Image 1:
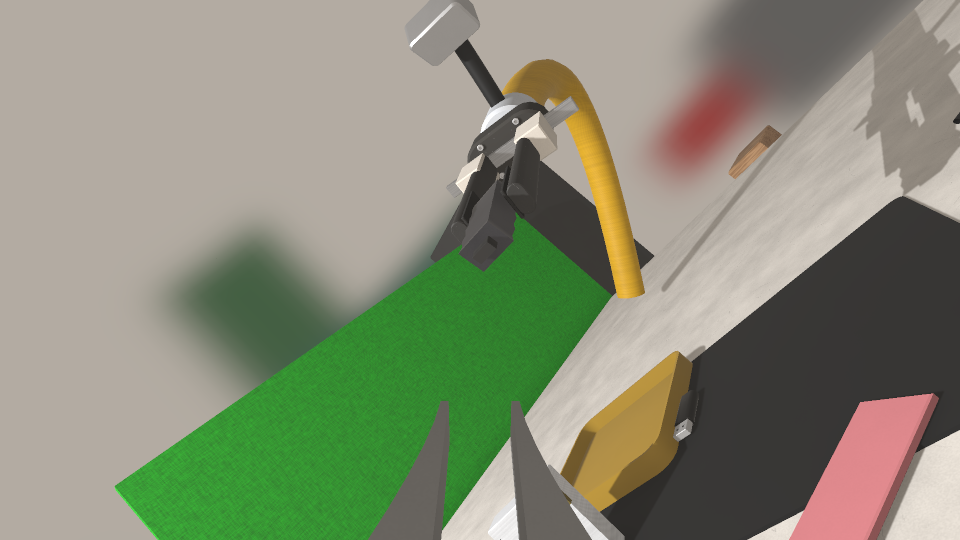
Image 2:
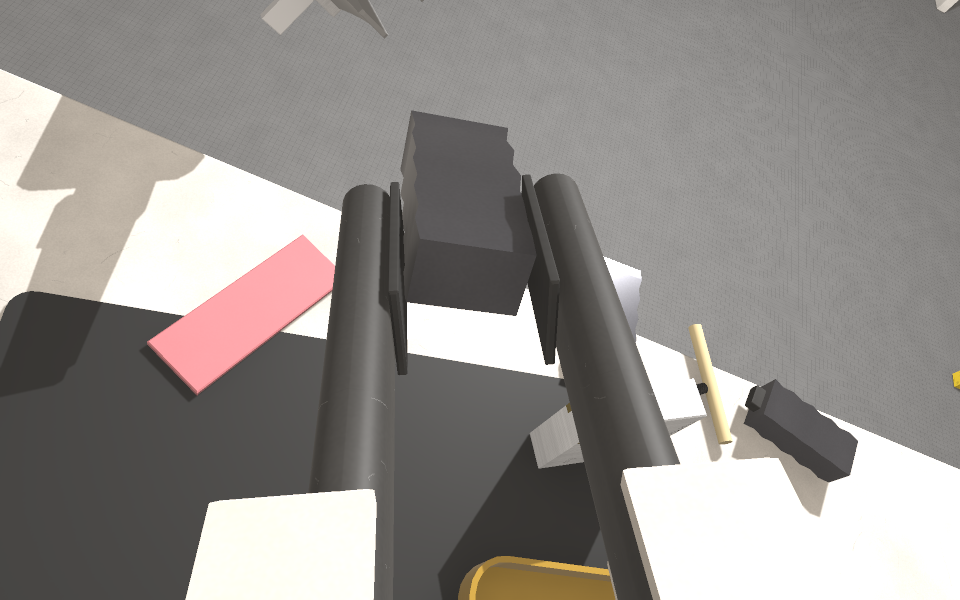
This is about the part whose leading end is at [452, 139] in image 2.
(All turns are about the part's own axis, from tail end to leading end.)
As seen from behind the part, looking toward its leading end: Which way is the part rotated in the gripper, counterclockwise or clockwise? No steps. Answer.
Clockwise
